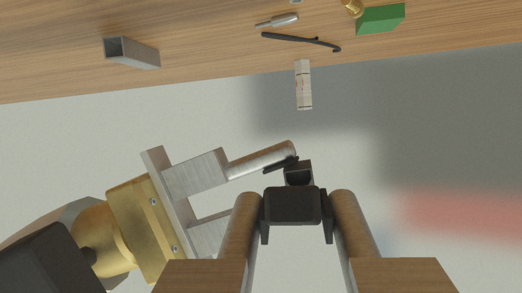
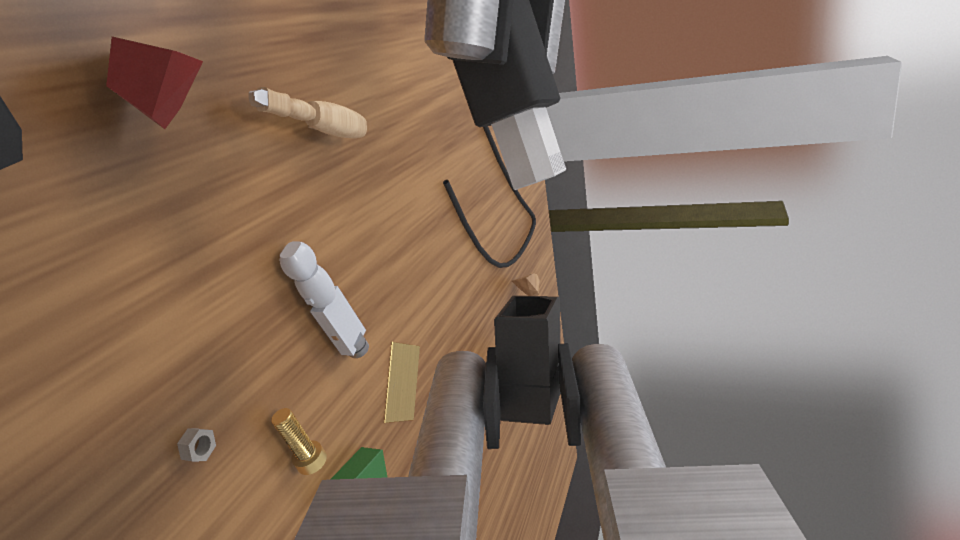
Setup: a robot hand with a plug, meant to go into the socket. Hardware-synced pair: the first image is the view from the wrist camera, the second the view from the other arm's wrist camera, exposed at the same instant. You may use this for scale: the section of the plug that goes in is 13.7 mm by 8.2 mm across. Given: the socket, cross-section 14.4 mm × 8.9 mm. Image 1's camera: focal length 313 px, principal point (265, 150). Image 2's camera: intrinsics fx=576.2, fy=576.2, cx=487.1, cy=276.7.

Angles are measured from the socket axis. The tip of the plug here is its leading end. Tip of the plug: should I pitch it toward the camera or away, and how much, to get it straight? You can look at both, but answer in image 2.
Away, 3°

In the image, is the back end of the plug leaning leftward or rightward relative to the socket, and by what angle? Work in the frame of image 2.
Leftward, 17°

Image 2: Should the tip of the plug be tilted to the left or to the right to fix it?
The tip should be tilted to the left.

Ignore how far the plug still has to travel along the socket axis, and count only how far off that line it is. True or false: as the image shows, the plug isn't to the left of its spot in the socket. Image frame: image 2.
True

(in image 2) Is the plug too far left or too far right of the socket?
right

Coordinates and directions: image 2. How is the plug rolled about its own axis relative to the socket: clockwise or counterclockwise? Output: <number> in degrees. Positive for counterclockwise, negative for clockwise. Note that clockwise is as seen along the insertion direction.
-6

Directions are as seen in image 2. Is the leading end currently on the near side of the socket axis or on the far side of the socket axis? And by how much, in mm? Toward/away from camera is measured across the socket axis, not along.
0.9 mm to the near side
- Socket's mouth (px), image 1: (298, 178)
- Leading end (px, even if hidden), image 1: (299, 200)
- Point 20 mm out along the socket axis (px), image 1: (298, 188)
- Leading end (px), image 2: (542, 179)
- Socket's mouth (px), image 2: (528, 306)
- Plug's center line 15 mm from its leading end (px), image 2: (518, 108)
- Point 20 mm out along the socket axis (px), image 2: (525, 215)
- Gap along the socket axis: 27.4 mm
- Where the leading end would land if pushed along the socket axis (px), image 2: (545, 306)
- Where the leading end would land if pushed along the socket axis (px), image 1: (299, 185)
